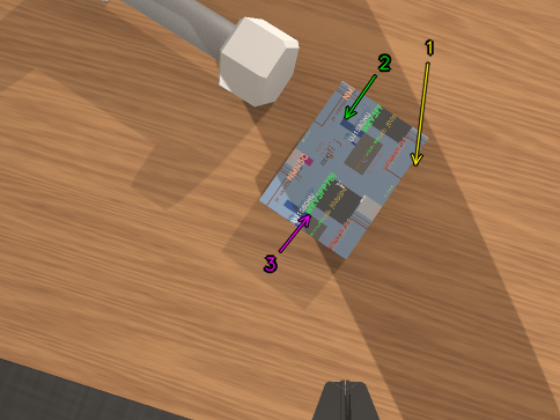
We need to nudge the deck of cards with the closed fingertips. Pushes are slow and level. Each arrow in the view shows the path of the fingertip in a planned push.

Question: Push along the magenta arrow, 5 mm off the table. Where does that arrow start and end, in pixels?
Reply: From (280, 251) to (308, 216)

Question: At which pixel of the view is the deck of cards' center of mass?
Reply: (344, 171)

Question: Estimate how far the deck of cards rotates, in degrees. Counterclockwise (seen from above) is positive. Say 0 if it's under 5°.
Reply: 0
